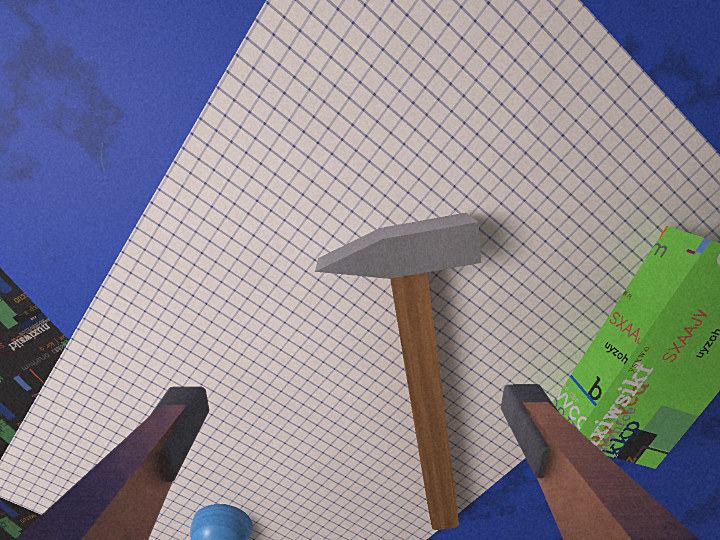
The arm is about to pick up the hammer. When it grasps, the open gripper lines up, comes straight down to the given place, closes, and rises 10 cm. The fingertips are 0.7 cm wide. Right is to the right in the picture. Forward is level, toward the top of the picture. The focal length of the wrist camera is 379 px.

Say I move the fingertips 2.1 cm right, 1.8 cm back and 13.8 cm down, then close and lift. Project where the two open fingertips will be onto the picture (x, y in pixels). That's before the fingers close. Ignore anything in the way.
(322, 276) and (452, 276)

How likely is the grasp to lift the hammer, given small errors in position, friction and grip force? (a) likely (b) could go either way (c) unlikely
a

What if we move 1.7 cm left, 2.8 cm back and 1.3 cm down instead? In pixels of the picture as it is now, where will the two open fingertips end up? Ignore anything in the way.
(183, 441) and (428, 439)

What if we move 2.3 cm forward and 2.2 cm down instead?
(222, 294) and (486, 293)

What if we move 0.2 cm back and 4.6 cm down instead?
(250, 326) and (459, 325)

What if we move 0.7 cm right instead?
(234, 399) and (527, 396)

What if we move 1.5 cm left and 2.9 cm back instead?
(173, 475) and (442, 472)

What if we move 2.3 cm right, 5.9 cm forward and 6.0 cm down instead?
(304, 164) and (525, 164)

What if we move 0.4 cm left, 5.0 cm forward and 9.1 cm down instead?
(255, 179) and (436, 179)
